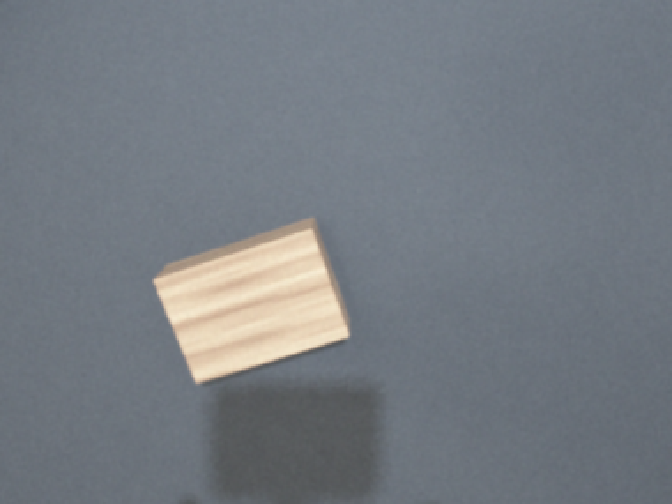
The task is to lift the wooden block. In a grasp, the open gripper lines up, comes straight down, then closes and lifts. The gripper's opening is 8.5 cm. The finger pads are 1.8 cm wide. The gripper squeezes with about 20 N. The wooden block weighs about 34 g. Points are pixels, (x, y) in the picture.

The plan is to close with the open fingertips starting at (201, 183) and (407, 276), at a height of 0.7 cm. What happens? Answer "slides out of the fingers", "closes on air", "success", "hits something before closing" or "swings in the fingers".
slides out of the fingers
